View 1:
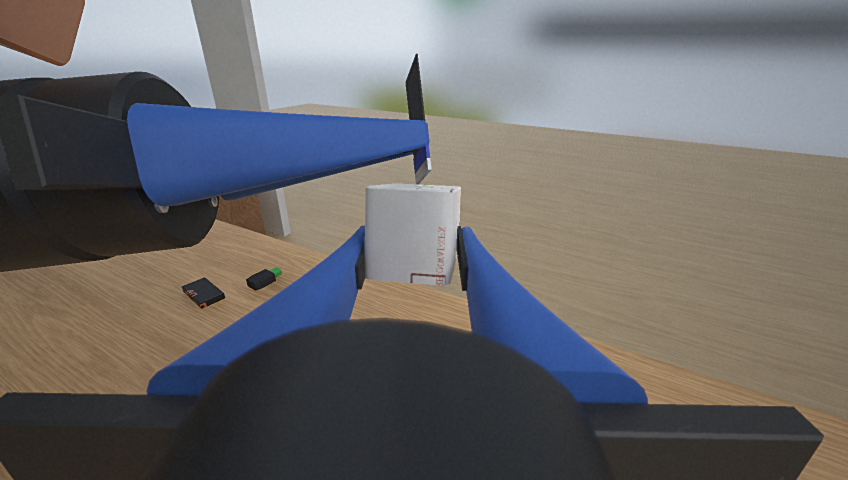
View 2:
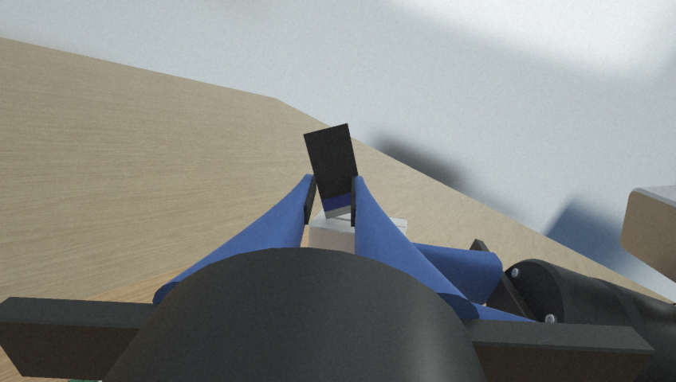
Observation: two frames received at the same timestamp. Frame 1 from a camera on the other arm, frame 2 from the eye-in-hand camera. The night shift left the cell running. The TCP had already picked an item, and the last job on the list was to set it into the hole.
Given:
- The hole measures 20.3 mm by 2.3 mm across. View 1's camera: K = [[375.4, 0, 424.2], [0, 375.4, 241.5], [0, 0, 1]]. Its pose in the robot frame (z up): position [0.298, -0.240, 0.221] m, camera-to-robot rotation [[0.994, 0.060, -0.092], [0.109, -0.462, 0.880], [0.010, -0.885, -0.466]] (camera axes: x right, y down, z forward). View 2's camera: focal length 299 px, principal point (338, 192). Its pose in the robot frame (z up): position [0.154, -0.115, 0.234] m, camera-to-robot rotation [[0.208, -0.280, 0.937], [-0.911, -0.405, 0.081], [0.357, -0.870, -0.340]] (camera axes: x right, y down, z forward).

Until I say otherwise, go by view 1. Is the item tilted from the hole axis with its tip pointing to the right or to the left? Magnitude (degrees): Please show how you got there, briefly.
Tip at (423, 177)
30 mm back along its center line: (414, 97)
If it were straight, that would be at (426, 89)
The difference has a component of 12.6 px to the left
At about 2.81 px/mm, that's 12.6 / 2.81 = 4.5 mm
Its tail end leans asin(4.5 / 30) = 9° that way, so its tip points to the right
Final answer: 9 deg right

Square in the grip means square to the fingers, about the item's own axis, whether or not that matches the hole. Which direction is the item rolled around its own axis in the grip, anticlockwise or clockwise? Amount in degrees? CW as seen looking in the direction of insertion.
11 deg anticlockwise

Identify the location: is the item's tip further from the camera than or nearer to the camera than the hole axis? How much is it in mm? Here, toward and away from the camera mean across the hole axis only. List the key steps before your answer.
View 1: tip at (423, 177), hole at (421, 185)
View 2: tip at (345, 213), hole at (348, 220)
Let g be the gap along the axis, d the offset away from view 1's camera, and s the offset to the right in view 1
s ≈ 0.4 mm
In view 1 it looks 3.0 mm out along the axis: 1.0 g + 0.03 d = 3.0
In view 2 it looks -1.4 mm across the axis (right is positive): -1.0 d + 0.04 s = -1.4
Solving: g = 3.0 mm, d = 1.4 mm
Final answer: 1.4 mm further

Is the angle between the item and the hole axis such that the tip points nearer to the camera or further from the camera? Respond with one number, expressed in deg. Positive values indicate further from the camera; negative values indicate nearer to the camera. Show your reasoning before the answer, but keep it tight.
If it were straight, the item would be seen about 89° from end-on
It's seen about 105° from end-on
Its tail end leans 105 - 89 = 16° further from the camera, so its tip points nearer to the camera
Final answer: -16

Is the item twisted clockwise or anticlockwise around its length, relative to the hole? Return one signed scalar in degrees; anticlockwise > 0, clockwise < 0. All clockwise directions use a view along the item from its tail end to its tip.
22

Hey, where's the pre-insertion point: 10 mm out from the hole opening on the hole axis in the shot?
(422, 157)

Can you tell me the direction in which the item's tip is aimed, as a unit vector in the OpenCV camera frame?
[0.11, 0.99, -0.09]

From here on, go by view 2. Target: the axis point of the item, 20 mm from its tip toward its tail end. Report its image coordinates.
(336, 174)

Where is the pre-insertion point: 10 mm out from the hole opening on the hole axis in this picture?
(349, 200)

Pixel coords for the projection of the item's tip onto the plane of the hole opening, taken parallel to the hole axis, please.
(345, 219)

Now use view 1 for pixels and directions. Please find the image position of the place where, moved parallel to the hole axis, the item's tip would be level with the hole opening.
(422, 185)
